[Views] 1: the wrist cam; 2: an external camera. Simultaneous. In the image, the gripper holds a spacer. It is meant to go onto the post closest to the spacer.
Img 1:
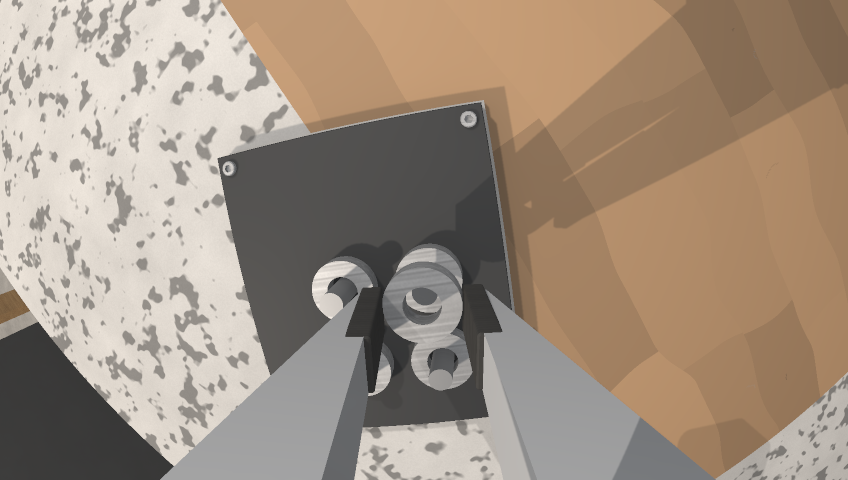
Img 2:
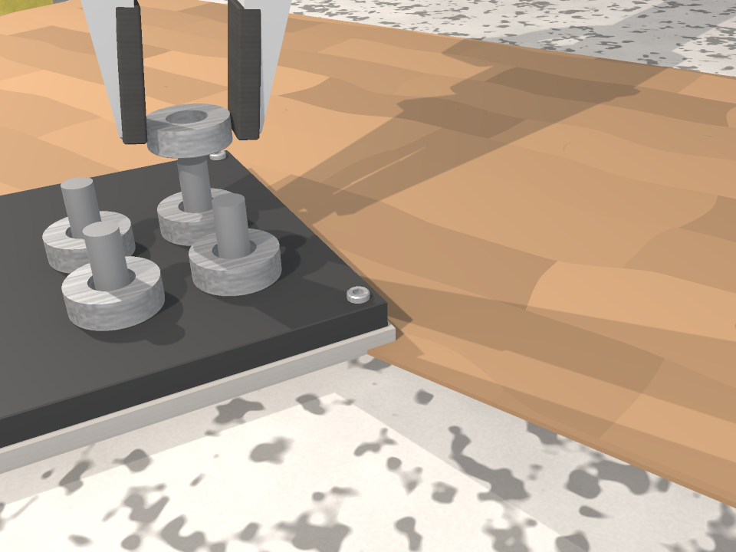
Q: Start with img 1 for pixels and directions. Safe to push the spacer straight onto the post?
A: Yes. It's lined up and straight, so guide it straight on.
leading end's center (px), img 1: (424, 298)
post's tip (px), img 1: (424, 293)
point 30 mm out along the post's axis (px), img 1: (413, 328)
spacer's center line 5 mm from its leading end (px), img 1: (423, 303)
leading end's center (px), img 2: (190, 143)
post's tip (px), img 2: (191, 159)
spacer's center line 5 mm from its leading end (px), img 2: (188, 126)
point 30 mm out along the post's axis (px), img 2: (176, 56)
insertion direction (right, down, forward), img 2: [0.03, 0.87, 0.50]
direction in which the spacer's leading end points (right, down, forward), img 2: [0.03, 0.87, 0.50]
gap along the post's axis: 5.0 mm
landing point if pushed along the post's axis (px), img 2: (193, 159)
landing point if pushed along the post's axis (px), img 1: (425, 293)
